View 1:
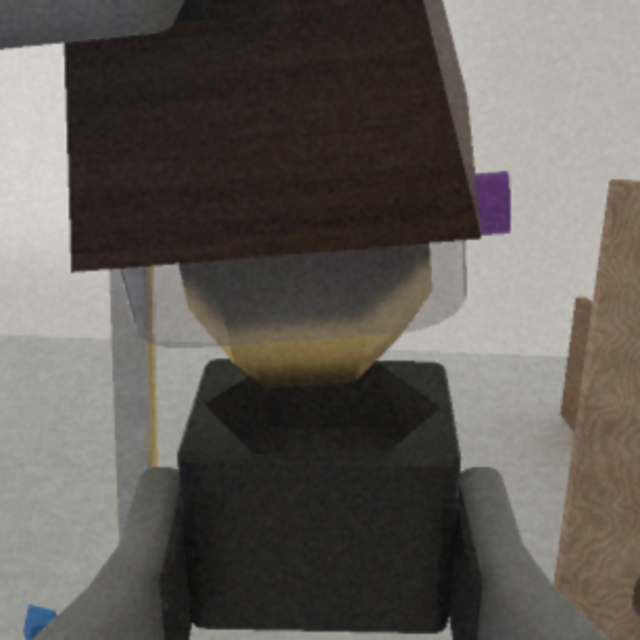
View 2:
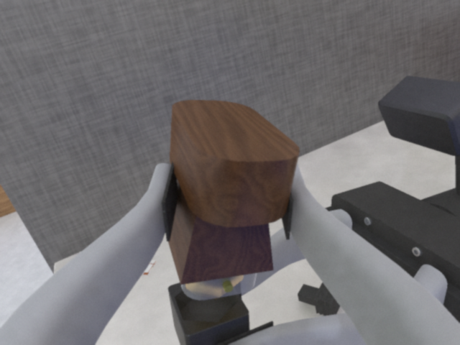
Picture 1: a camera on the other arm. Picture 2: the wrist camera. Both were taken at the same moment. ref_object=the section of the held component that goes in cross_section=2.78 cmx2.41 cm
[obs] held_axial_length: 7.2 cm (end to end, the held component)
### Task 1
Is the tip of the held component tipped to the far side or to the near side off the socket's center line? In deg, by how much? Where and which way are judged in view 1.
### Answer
far side, 8.4°
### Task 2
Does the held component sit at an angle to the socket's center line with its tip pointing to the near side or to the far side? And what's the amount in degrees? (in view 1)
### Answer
far side, 8.4°
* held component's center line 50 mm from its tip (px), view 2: [222, 180]
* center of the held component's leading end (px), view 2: [209, 282]
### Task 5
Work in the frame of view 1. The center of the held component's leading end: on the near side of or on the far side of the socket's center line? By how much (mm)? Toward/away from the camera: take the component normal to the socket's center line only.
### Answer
near side, 2.0 mm
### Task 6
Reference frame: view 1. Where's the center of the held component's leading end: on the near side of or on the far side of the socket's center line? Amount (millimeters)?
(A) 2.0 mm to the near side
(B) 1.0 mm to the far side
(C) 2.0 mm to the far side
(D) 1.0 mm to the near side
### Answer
A
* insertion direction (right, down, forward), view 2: [0.06, 0.92, 0.40]
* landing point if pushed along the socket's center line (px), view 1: [315, 413]
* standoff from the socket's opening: 8.9 mm
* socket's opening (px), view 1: [322, 405]
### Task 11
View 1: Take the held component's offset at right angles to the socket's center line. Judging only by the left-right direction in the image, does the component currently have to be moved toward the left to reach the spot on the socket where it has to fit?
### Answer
No
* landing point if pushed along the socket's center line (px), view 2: [211, 298]
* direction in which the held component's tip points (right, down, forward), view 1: [0.13, 0.76, 0.64]
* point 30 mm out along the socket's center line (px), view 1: [322, 153]
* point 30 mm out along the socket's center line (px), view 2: [199, 241]
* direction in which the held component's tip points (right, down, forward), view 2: [-0.12, 0.89, 0.44]
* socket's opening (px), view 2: [206, 298]
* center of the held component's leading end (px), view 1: [315, 344]
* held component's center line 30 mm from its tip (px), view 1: [275, 80]
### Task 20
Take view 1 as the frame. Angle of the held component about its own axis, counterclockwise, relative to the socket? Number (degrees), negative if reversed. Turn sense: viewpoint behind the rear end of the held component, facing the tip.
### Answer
-2.9
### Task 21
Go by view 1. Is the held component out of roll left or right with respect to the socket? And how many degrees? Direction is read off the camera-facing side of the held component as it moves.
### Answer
left, 2.9°
